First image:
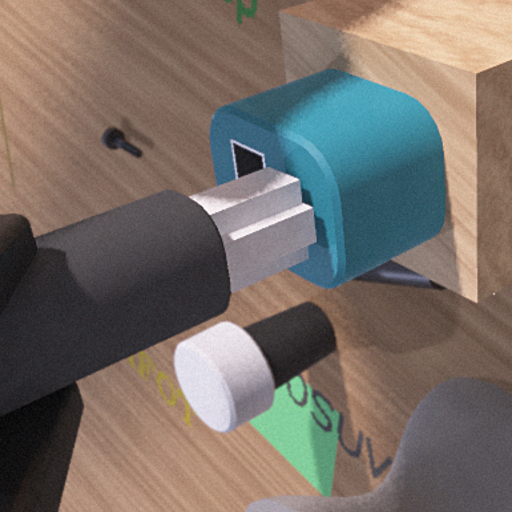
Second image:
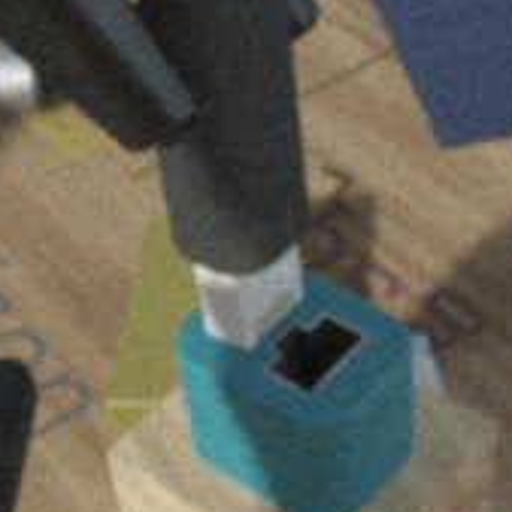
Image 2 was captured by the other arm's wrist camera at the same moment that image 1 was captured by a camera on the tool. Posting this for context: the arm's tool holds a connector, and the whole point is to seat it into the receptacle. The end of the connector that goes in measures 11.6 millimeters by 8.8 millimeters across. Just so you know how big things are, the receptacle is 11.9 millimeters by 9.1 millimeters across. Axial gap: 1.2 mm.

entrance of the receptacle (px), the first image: [252, 187]
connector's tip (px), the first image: [290, 212]
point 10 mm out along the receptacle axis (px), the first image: [193, 212]
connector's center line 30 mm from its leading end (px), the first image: [89, 295]
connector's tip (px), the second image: [255, 315]
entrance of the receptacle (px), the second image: [317, 353]
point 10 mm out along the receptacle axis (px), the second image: [312, 298]
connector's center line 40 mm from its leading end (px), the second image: [218, 67]
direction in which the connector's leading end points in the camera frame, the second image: [0.01, 0.74, 0.67]
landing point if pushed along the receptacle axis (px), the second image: [256, 321]
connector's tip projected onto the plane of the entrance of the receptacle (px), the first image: [297, 209]
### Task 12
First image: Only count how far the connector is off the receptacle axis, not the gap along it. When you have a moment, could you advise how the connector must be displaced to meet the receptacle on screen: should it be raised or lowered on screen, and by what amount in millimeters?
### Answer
Raised, 5.1 mm
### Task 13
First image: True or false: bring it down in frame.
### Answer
False
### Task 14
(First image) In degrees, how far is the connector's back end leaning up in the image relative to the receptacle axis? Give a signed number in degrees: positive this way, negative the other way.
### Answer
+1
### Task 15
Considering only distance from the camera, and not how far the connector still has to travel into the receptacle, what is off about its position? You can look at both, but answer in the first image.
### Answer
It is too close to the camera
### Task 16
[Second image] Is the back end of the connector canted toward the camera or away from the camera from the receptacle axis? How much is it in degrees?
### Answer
toward, 1°
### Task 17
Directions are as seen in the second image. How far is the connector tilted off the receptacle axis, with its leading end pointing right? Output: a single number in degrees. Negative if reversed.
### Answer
+1
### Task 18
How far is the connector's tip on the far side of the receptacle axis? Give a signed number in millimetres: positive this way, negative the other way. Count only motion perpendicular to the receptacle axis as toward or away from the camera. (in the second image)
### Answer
+6.9
